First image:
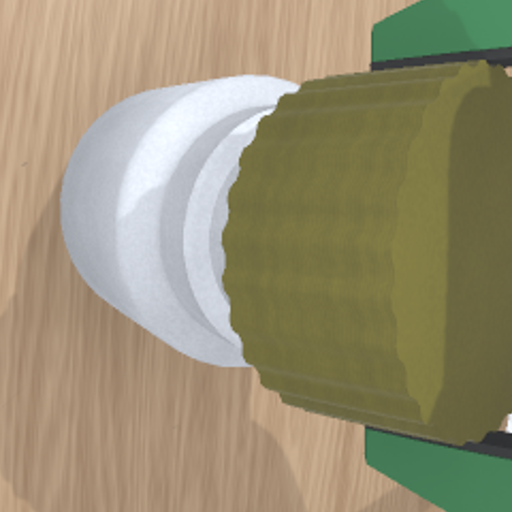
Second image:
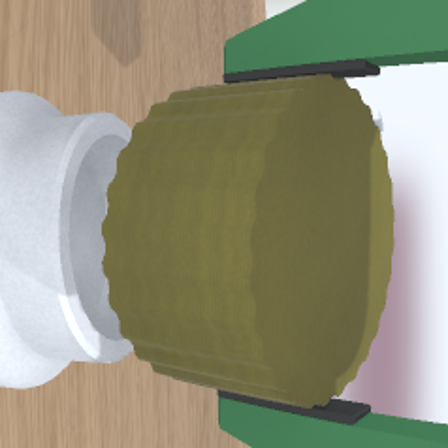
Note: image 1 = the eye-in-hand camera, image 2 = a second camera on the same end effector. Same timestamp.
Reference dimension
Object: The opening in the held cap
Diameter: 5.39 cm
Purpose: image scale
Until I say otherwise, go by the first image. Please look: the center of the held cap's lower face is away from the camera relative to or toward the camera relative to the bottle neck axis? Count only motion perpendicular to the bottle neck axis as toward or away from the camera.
toward
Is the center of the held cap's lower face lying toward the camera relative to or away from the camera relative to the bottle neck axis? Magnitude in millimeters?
toward, 4 mm
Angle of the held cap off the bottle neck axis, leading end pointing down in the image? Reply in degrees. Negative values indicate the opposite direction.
7
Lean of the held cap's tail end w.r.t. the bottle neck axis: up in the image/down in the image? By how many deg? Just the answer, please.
up, 7°
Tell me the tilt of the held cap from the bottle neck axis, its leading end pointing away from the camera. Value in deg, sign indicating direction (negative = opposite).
-18
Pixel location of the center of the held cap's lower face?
[342, 245]
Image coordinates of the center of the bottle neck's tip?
[307, 235]
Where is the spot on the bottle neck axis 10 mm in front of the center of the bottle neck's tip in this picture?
[335, 241]
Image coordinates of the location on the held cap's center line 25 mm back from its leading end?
[469, 252]
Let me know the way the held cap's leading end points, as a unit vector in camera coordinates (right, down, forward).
[-0.75, -0.01, 0.67]
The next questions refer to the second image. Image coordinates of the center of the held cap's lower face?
[205, 234]
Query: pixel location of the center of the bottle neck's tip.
[119, 237]
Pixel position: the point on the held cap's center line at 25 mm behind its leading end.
[316, 241]
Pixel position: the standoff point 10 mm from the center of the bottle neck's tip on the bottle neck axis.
[164, 235]
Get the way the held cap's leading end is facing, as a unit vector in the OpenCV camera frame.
[-0.75, -0.01, 0.67]
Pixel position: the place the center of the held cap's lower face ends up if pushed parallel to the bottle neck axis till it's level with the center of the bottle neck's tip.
[126, 237]
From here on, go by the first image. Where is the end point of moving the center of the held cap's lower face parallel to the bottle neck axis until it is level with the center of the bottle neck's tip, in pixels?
[292, 234]
